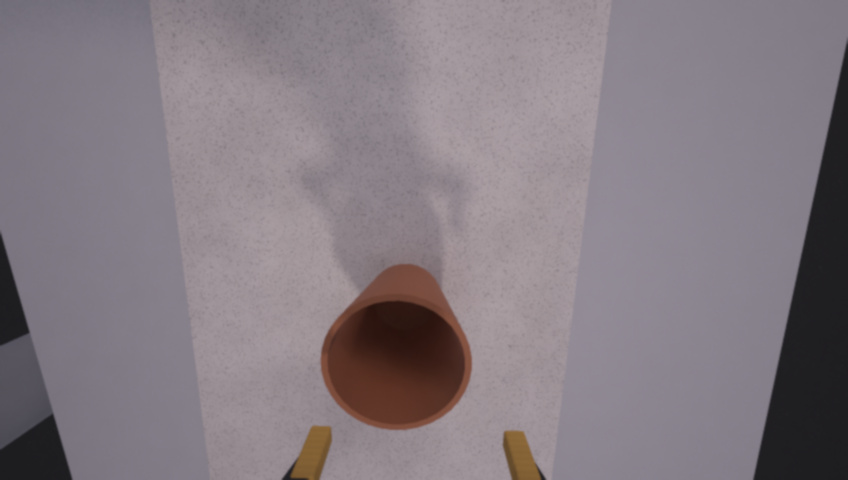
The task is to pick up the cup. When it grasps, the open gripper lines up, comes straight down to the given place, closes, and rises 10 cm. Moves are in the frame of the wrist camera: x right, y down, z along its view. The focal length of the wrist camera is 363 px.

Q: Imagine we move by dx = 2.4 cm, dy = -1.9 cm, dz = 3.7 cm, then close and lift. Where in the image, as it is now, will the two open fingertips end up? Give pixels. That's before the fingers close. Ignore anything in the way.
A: (397, 358) and (534, 362)

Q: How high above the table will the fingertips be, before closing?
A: 8.6 cm

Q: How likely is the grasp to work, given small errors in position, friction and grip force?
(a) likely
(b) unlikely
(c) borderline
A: c

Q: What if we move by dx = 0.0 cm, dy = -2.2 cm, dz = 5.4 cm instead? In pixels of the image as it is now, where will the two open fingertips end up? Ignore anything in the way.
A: (356, 343) and (482, 346)

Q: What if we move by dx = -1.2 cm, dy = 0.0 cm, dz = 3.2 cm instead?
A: (323, 399) and (464, 403)
